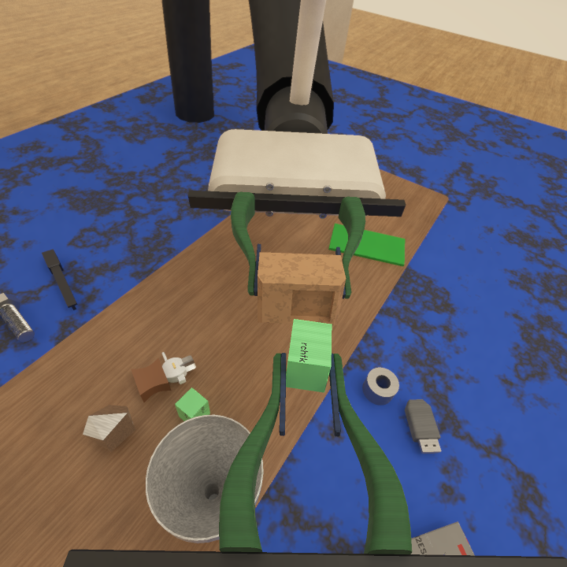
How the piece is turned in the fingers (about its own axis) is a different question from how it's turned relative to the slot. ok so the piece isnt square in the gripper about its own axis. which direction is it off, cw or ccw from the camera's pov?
cw
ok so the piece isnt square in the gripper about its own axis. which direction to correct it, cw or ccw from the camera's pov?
ccw
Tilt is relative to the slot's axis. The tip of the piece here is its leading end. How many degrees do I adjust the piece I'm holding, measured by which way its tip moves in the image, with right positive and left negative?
-7°
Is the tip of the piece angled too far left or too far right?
Too far right
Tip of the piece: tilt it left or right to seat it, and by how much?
Left by 7°
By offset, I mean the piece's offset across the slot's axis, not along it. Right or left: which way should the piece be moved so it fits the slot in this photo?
right
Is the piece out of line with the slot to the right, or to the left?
left
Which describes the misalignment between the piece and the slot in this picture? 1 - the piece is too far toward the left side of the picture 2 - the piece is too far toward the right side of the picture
1
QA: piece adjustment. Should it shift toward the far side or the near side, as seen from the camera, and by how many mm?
Far side, 5 mm
